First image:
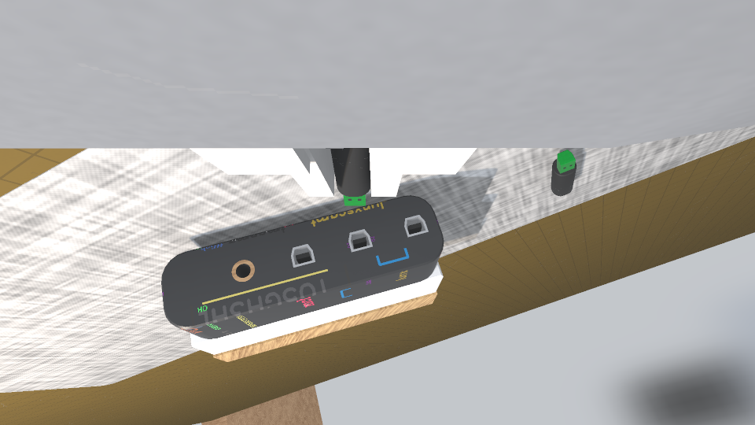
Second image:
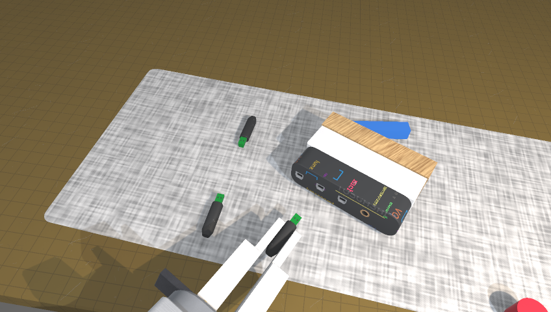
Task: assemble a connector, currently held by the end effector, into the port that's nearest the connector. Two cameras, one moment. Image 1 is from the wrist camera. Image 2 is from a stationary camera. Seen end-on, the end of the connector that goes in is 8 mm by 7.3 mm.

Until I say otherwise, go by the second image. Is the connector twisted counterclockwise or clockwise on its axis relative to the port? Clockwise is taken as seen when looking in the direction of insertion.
clockwise

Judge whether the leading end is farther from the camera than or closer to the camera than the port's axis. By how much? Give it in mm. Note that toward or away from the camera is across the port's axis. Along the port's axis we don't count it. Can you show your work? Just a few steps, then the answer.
The second image: leading end at (297, 216), port at (320, 187)
The first image: leading end at (355, 197), port at (359, 240)
Let g be the gap along the axis, d the offset away from the second image's camera, and s the offset to the right in the second image
s ≈ 0.1 mm
In the second image it looks 38.2 mm out along the axis: 0.83 g + 0.55 d = 38.2
In the first image it looks 16.4 mm out along the axis: 0.35 g + 0.94 d + 0.07 s = 16.4
Solving: g = 45.8 mm, d = 0.4 mm
Answer: farther, 0.4 mm

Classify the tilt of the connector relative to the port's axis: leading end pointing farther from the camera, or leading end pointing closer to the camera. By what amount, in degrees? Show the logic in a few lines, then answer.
If it were straight, the connector would be seen about 62° from end-on
It's seen about 62° from end-on
Its rear end leans 62 - 62 = 0°
Answer: 0°
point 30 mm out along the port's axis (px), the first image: (357, 214)
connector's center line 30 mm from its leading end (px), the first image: (351, 157)
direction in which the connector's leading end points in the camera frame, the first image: [-0.01, 0.40, 0.92]
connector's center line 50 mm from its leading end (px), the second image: (270, 252)
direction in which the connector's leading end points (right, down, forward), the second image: [0.57, -0.61, 0.55]
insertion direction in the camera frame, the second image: [0.57, -0.61, 0.54]
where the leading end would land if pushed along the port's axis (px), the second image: (320, 187)
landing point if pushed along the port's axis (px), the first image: (359, 239)
